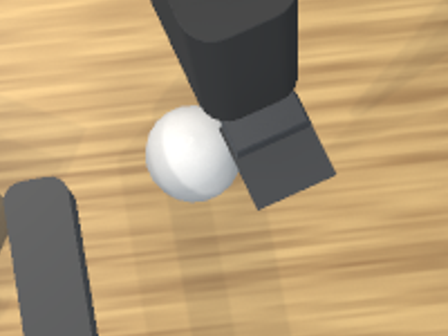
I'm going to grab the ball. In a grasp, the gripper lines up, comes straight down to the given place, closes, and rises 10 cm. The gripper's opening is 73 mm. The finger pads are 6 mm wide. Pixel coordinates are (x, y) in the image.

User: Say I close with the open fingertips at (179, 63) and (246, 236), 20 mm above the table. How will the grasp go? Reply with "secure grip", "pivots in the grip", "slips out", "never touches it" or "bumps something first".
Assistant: secure grip
